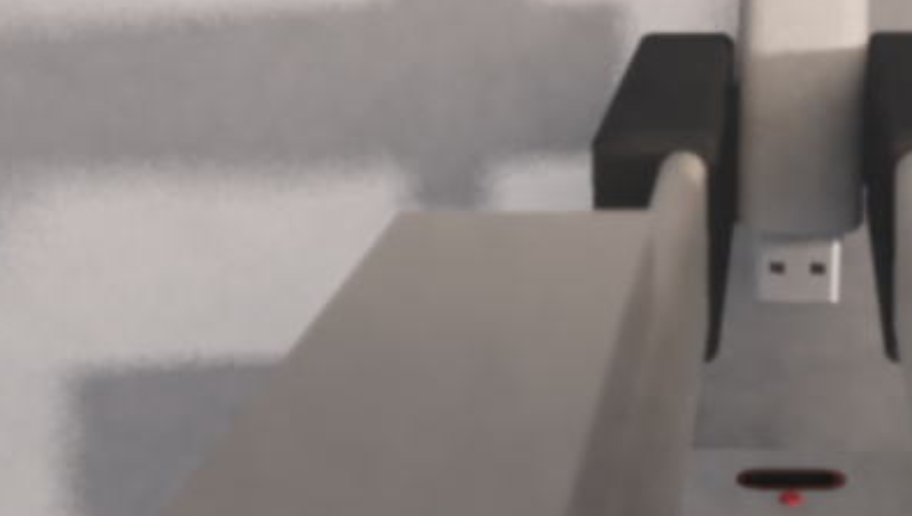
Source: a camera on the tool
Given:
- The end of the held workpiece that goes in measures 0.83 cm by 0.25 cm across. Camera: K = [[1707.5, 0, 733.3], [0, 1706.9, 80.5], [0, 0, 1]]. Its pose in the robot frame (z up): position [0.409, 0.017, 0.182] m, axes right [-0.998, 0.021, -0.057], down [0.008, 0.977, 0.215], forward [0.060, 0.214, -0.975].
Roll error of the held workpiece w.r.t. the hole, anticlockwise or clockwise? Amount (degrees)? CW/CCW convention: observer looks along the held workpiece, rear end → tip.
Anticlockwise, 1 degree
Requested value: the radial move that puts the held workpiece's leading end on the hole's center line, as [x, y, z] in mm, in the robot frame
[0.6, 0.0, 0.1]
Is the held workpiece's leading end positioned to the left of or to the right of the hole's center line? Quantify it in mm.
Right, 0.6 mm
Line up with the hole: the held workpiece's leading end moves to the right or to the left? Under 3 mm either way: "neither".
neither
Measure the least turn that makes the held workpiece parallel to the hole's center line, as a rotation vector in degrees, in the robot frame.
[-4, 0, 2]
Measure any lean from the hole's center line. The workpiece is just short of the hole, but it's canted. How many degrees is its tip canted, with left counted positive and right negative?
+2°
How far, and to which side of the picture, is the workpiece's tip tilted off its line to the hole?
2° to the left
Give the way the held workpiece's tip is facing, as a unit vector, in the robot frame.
[0.03, 1.00, 0.07]
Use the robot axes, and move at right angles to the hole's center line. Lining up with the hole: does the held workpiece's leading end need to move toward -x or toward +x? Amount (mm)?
+x, 0.6 mm
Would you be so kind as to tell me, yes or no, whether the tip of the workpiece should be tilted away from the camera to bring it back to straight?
Yes
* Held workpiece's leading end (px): x=796, y=300
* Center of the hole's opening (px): x=791, y=479
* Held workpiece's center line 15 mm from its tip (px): x=800, y=137
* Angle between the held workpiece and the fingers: 94 degrees
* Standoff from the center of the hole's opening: 17.5 mm
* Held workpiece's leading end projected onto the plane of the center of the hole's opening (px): x=797, y=479
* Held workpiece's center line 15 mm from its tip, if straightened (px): x=795, y=139
